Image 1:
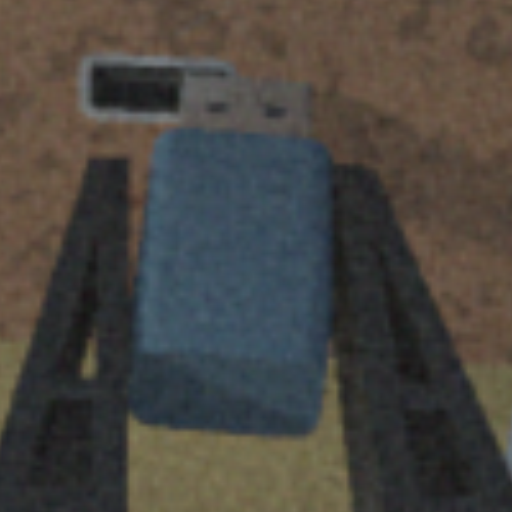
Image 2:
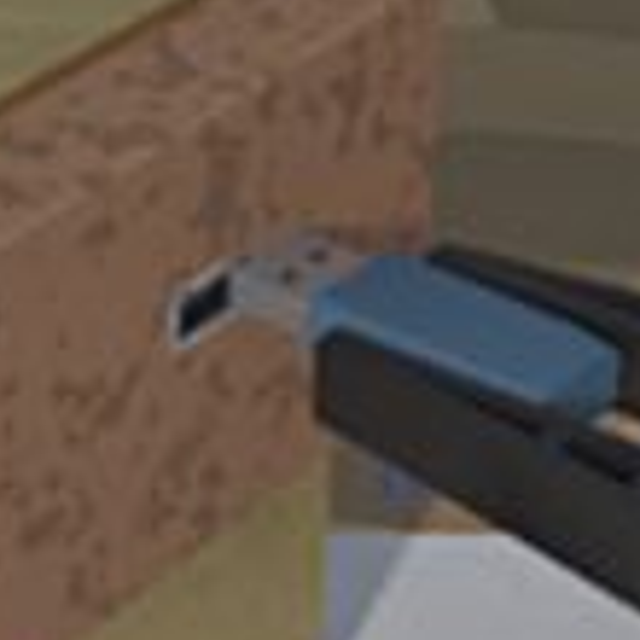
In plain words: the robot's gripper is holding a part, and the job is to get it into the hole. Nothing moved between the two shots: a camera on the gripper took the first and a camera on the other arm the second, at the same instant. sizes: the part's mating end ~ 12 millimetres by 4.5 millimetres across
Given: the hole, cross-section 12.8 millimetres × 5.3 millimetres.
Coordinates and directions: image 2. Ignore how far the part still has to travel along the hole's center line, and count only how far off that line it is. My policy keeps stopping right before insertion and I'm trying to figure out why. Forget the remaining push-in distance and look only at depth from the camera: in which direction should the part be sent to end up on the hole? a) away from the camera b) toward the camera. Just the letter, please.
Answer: b
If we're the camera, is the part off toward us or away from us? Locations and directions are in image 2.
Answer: away from us
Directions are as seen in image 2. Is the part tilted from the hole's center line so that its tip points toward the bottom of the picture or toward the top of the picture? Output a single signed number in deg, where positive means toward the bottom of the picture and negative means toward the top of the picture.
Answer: -1
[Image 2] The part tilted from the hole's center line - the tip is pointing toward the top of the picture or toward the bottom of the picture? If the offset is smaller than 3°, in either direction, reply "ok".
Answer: ok
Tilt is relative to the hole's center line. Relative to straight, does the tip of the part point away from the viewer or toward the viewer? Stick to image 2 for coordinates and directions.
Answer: away
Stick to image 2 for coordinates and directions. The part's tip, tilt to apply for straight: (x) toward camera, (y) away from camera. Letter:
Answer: x
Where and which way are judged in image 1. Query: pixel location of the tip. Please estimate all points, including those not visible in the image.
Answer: (246, 96)
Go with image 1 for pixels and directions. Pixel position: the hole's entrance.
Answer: (157, 89)
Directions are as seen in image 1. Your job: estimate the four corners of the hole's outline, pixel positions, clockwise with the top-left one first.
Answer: (91, 62), (227, 70), (223, 116), (89, 109)
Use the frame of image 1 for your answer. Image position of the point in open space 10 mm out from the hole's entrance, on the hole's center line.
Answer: (154, 150)
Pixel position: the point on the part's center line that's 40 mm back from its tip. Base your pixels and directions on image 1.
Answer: (226, 379)
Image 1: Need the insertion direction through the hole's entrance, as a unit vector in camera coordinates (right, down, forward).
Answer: [0.02, -0.59, 0.81]
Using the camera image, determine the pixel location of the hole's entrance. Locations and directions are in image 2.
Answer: (213, 298)
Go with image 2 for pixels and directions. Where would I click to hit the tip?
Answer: (264, 266)
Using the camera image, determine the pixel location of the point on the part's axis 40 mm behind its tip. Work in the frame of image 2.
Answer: (562, 399)
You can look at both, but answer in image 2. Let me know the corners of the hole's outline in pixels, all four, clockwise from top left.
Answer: (175, 302), (250, 252), (249, 294), (176, 345)
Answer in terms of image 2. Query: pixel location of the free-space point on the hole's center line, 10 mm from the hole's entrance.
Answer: (287, 330)
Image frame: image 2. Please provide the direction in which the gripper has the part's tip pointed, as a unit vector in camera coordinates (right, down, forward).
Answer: [-0.77, -0.44, 0.47]
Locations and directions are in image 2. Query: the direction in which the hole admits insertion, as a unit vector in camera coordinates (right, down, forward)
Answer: [-0.79, -0.42, 0.44]
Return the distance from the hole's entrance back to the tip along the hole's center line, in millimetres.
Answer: 0.4 mm
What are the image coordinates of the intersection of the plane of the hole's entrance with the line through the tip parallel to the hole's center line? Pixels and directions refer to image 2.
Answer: (261, 265)
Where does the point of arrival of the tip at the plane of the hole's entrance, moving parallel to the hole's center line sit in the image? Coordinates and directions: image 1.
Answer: (246, 93)
